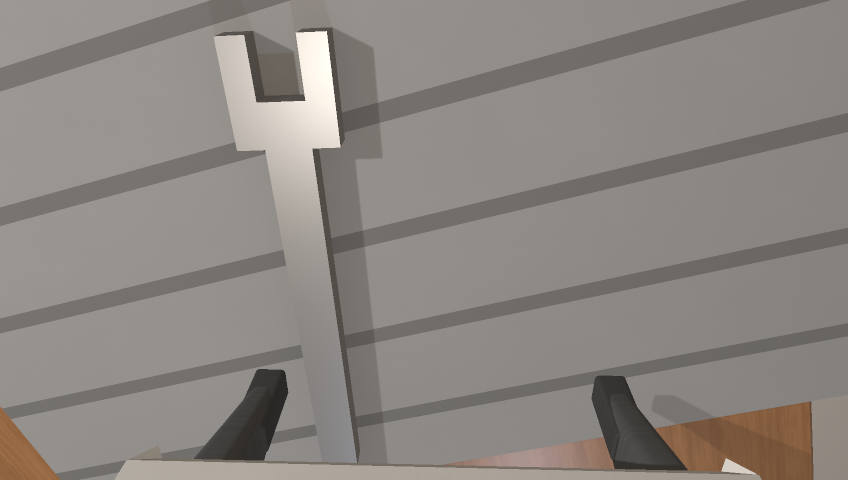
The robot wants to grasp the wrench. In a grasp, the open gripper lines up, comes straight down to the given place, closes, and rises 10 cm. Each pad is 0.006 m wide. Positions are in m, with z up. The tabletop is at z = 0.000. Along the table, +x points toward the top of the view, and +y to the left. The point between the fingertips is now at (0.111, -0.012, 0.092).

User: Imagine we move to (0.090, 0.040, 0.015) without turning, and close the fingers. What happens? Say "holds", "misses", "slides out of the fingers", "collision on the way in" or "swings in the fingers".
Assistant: misses
